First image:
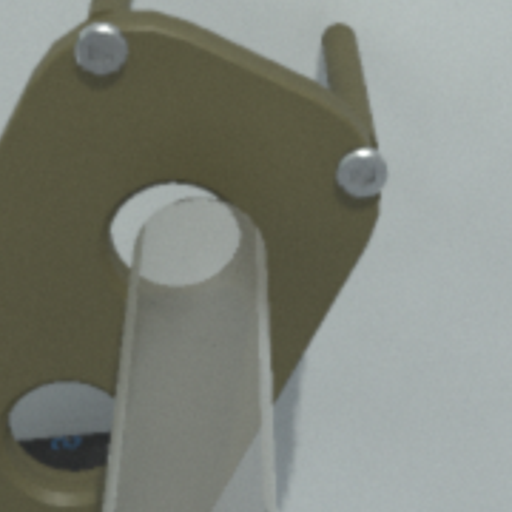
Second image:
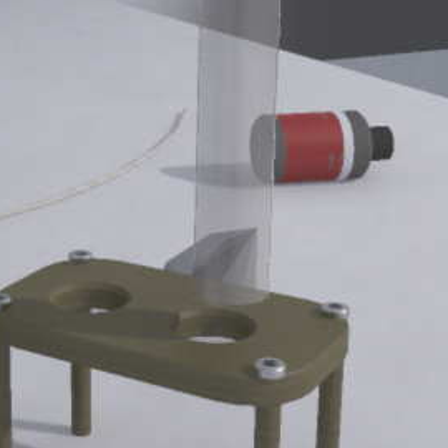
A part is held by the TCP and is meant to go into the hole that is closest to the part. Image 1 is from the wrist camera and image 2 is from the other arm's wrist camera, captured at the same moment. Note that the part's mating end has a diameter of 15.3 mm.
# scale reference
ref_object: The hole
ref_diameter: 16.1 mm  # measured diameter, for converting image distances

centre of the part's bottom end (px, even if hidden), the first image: (199, 253)
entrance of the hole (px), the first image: (174, 249)
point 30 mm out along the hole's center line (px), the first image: (165, 379)
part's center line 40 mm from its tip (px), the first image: (192, 447)
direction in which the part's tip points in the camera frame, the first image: [0.00, -0.31, 0.95]
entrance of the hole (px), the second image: (212, 325)
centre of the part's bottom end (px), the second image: (230, 295)
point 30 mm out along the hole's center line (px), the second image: (216, 187)
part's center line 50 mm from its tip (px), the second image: (238, 53)
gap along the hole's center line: 8.0 mm
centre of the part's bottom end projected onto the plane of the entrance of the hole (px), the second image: (229, 331)
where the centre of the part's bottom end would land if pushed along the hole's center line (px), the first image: (200, 223)

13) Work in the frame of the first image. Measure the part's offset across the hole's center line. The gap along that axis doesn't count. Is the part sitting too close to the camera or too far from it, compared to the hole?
Too close
